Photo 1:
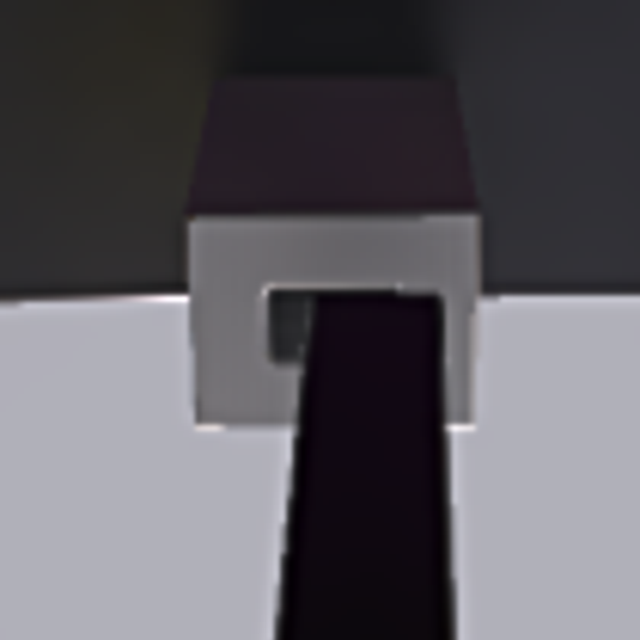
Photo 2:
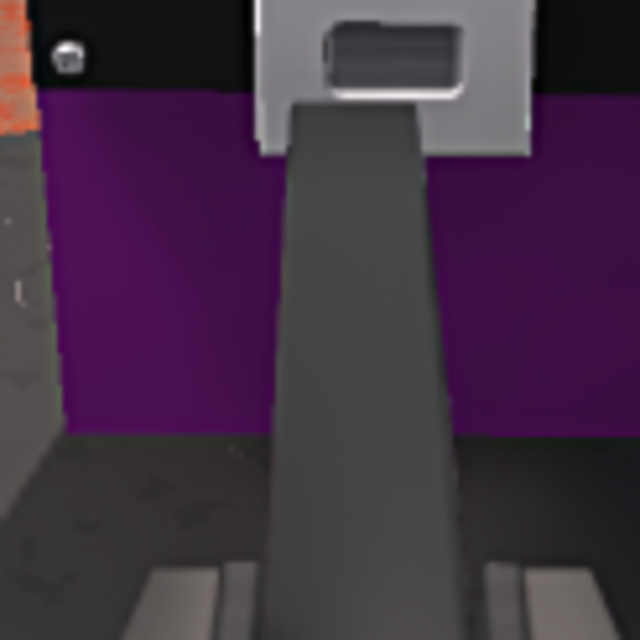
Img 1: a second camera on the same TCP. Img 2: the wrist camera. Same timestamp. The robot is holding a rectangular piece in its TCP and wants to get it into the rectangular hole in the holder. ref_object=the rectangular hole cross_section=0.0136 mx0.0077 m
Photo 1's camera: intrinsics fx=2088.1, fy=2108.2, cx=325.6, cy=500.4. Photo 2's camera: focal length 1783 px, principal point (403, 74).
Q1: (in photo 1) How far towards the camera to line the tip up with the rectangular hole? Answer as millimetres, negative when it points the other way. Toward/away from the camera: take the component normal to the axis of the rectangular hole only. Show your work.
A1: Photo 1: tip at (375, 325), rectangular hole at (333, 324)
Photo 2: tip at (353, 132), rectangular hole at (395, 60)
Let g be the gap along the axis, d the offset away from photo 1's camera, and s the offset to the right in photo 1
s ≈ 4.1 mm
In photo 1 it looks 0.1 mm out along the axis: 0.37 g + 0.93 d - 0.03 s = 0.1
In photo 2 it looks 7.0 mm out along the axis: 0.43 g - 0.9 d - 0.02 s = 7.0
Solving: g = 9.3 mm, d = -3.4 mm
So: -3.4
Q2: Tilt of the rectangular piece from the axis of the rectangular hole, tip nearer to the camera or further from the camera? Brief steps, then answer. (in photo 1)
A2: If it were straight, the rectangular piece would be seen about 22° from end-on
It's seen about 24° from end-on
Its tail end leans 24 - 22 = 2° further from the camera, so its tip points nearer to the camera
So: Nearer
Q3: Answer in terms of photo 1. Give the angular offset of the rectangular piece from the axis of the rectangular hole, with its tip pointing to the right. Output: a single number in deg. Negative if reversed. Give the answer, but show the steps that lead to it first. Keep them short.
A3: Tip at (375, 325)
50 mm back along its center line: (367, 605)
If it were straight, that would be at (385, 582)
The difference has a component of 18.2 px to the left
At about 13.79 px/mm, that's 18.2 / 13.79 = 1.3 mm
Its tail end leans asin(1.3 / 50) = 1° that way, so its tip points to the right
So: 1
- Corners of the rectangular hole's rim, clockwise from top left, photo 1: (263, 288), (402, 286), (402, 359), (265, 361)
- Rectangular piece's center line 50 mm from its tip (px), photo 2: (361, 428)
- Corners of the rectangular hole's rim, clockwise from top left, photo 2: (328, 26), (462, 27), (460, 94), (329, 93)
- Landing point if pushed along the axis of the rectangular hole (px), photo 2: (355, 90)
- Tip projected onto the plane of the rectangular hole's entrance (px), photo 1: (374, 290)
